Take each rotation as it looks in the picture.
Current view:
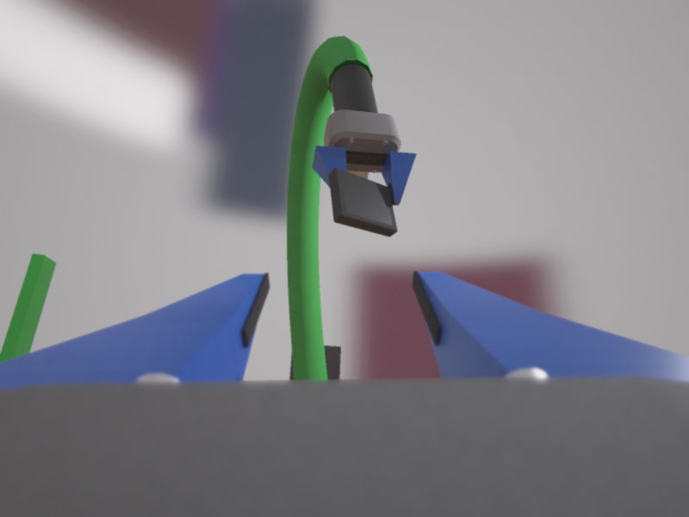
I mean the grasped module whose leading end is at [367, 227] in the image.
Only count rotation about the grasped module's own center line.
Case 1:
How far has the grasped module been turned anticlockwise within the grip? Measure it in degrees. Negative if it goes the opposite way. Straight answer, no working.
-22.4
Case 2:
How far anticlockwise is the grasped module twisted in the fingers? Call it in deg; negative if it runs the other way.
-22.4
